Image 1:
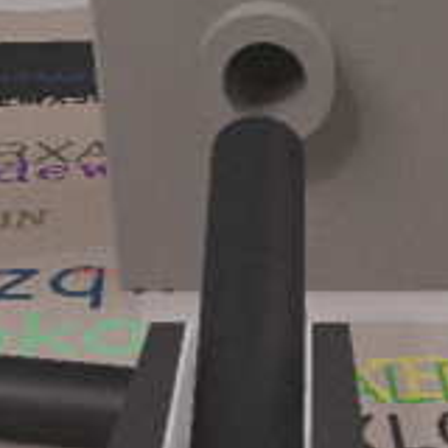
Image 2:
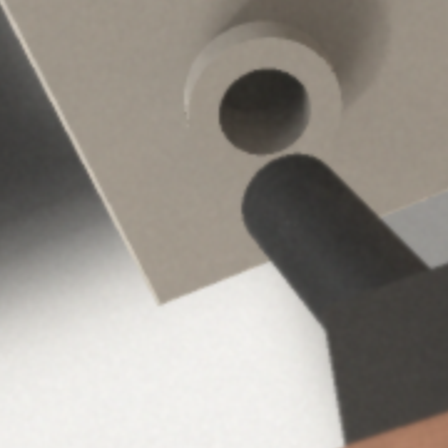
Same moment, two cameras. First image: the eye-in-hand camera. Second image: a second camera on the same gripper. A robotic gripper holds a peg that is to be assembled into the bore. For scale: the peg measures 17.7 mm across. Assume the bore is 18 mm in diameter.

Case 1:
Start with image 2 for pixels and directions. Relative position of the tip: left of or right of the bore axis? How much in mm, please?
0.0 mm
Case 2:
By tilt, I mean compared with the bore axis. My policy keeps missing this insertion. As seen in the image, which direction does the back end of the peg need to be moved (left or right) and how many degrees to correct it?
Left, 12.3 degrees
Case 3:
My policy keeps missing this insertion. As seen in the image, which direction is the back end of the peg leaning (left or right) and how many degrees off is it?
Right, 12.3 degrees
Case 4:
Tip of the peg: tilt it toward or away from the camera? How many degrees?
Toward, 2.0°
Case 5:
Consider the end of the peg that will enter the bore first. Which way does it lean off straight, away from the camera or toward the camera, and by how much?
Away from the camera, 2.0°
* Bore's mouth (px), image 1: (264, 83)
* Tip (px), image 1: (257, 154)
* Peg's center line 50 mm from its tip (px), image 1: (251, 340)
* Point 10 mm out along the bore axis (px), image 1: (262, 101)
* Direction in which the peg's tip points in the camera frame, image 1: [-0.01, -0.73, 0.68]
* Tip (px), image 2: (290, 202)
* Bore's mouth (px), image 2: (264, 112)
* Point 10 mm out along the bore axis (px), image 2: (271, 135)
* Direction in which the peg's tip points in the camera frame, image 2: [-0.26, -0.51, 0.82]
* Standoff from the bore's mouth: 36.6 mm
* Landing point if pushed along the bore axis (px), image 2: (264, 112)
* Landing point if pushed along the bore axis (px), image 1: (264, 83)
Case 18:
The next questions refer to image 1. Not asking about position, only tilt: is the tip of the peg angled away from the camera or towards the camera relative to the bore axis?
Towards
